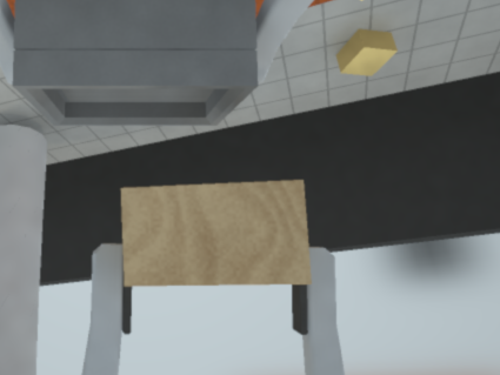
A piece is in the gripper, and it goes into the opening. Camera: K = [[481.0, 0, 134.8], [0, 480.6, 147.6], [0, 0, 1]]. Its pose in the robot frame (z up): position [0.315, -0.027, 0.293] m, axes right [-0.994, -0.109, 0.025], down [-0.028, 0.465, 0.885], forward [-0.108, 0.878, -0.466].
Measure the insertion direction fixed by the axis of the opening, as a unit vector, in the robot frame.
[0.02, -0.36, -0.93]
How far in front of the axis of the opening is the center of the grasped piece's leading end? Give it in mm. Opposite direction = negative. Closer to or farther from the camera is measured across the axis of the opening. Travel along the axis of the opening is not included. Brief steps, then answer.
Leading end at [210, 186], opening at [135, 109]
Gap along the axis ≈ 21.4 mm
Pushed straight in, it lands at [209, 101]
Its miss has a component of 6.9 px toward the viewer
Scale that way ≈ 0.76 px/mm
Offset = 6.9 / 0.76 = 9.1 mm
So: 9.1
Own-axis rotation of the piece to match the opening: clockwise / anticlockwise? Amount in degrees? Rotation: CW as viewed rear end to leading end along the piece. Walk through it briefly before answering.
Across its leading end, its midline runs from [135, 189] to [289, 182]
Matched to the opening, that would run from [134, 189] to [286, 183]
So it's rolled about 10° anticlockwise
So: 10° clockwise
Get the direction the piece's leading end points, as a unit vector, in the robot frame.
[0.06, -0.36, -0.93]
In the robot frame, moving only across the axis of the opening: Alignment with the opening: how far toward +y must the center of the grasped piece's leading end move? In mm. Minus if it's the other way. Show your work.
Move to the right ≈ -19.5 mm, along [-0.98, -0.18, 0.05]
Move away from the viewer ≈ 9.1 mm, along [-0.18, 0.92, -0.36]
y: -19.5 × -0.18 + 9.1 × 0.92 = 11.9 mm
So: 11.9
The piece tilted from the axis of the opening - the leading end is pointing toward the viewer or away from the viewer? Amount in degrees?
0°
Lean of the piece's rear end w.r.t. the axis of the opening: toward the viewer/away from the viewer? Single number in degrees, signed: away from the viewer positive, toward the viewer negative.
0
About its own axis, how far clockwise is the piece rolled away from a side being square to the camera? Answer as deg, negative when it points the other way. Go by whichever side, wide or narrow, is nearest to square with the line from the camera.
-1
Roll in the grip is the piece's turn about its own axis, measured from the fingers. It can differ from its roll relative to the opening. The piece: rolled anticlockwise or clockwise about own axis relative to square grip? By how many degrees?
13° anticlockwise
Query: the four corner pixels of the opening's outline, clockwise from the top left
[35, 90], [234, 90], [205, 123], [64, 123]
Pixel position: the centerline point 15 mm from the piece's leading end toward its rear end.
[214, 247]
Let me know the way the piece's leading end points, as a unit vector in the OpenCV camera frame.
[-0.04, -0.99, 0.11]
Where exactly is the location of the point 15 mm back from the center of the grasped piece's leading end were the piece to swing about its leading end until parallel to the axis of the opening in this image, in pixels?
[211, 247]
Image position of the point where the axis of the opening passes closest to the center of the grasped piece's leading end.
[135, 187]
